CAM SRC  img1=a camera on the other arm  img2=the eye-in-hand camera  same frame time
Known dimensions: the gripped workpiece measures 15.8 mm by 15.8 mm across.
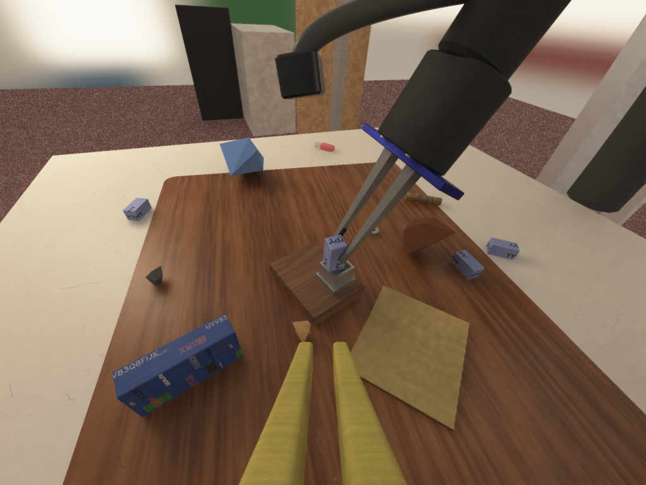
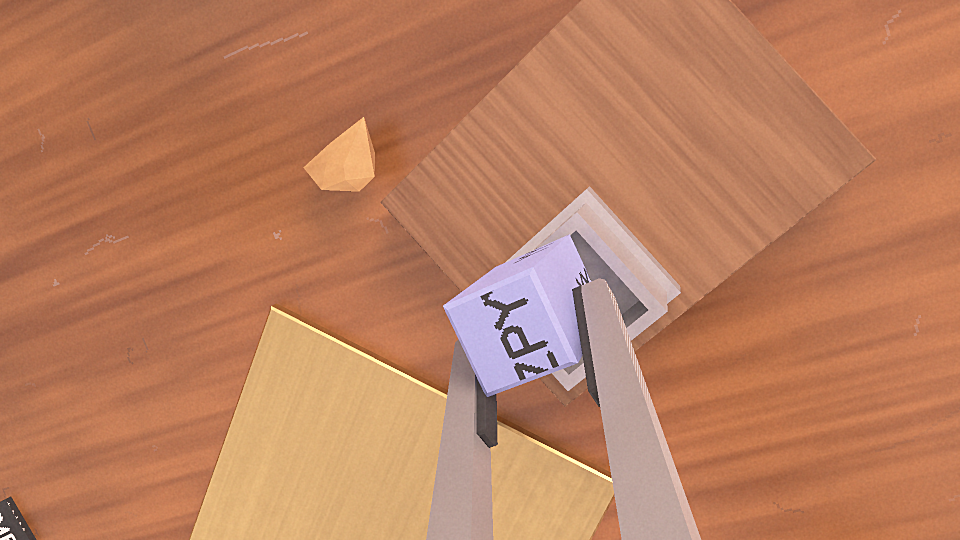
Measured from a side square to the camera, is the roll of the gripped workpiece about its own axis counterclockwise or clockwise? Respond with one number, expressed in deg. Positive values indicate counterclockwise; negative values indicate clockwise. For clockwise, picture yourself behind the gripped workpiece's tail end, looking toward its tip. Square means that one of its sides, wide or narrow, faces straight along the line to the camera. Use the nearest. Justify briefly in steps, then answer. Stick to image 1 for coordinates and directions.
Across its tip, its midline runs from (326, 266) to (339, 263)
Square to the camera, that would run from (326, 263) to (340, 265)
So it's rolled about 28° counterclockwise
=> +28

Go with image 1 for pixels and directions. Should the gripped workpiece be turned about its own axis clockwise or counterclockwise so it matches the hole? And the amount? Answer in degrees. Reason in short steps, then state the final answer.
Across its tip, its midline runs from (326, 266) to (339, 263)
Matched to the hole, that would run from (327, 267) to (338, 261)
So it's rolled about 17° clockwise
=> counterclockwise, 17°

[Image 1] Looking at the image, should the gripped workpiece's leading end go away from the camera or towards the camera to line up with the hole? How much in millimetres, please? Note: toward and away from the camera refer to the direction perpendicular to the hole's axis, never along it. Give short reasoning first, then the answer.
Image 1: tip at (333, 264), hole at (337, 264)
Image 2: tip at (550, 287), hole at (572, 303)
Let g be the gap along the axis, d the offset away from image 1's camera, and s the offset to the right in image 1
s ≈ -3.7 mm
In image 1 it looks -0.4 mm out along the axis: 0.69 g + 0.73 d + 0.01 s = -0.4
In image 2 it looks -5.1 mm across the axis (right is positive): 0.93 d + 0.38 s = -5.1
Solving: g = 3.7 mm, d = -4.0 mm
=> away, 4.0 mm

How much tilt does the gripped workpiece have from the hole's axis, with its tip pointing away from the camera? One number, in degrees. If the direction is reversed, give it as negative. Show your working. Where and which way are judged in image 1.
If it were straight, the gripped workpiece would be seen about 43° from end-on
It's seen about 40° from end-on
Its tail end leans 43 - 40 = 3° towards the camera, so its tip points away from the camera
=> +3
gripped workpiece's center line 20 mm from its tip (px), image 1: (335, 250)
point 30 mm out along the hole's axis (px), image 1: (340, 242)
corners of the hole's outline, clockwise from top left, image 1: (322, 262), (338, 254), (351, 266), (335, 275)
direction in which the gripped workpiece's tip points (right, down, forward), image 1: [-0.06, 0.70, 0.71]
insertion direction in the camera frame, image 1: [-0.06, 0.74, 0.67]
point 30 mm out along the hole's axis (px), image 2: (550, 349)
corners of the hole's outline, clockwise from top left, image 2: (499, 298), (576, 230), (648, 310), (568, 374)
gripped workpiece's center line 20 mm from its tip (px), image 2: (526, 314)
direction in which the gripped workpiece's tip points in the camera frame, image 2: [0.29, -0.20, 0.94]
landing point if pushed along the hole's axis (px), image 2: (553, 283)
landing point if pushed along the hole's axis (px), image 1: (332, 267)

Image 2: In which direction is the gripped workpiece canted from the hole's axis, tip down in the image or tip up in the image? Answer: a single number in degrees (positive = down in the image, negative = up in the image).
-1
